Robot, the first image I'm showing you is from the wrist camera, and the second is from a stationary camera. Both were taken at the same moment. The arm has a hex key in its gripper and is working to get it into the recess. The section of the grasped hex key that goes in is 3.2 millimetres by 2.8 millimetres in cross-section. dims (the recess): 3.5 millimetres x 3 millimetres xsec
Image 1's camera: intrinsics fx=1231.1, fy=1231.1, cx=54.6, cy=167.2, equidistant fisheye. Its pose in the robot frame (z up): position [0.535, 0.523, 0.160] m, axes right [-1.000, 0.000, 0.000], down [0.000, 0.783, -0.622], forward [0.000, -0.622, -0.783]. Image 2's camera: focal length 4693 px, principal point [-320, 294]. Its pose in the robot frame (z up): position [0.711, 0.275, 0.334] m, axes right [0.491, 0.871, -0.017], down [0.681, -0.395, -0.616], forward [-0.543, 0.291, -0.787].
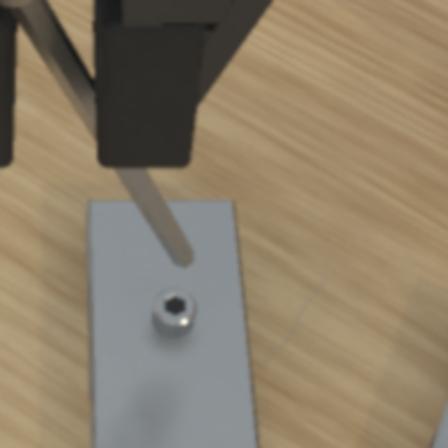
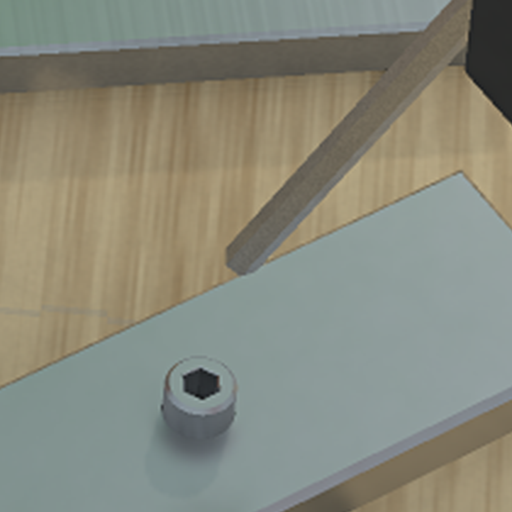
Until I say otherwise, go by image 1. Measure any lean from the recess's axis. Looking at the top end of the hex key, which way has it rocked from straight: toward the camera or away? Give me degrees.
Toward the camera, 17°

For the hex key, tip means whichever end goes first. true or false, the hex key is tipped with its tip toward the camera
false

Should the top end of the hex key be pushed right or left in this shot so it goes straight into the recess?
Right.

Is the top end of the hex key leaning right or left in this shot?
Left.

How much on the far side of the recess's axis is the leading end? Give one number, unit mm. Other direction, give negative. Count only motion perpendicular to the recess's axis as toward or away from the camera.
-2.4

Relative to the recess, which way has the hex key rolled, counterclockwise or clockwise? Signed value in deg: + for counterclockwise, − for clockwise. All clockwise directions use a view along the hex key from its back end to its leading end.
0
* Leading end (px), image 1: [184, 258]
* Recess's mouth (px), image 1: [175, 305]
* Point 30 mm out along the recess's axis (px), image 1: [194, 176]
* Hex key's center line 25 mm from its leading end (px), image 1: [141, 187]
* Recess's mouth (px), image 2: [201, 383]
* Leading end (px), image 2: [239, 261]
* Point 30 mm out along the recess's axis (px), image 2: [227, 161]
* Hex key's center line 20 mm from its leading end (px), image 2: [347, 143]
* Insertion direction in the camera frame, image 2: [0.02, 0.62, 0.79]
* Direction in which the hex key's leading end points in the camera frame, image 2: [-0.34, 0.47, 0.82]
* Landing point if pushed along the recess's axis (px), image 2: [225, 373]
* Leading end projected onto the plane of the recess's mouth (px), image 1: [174, 319]
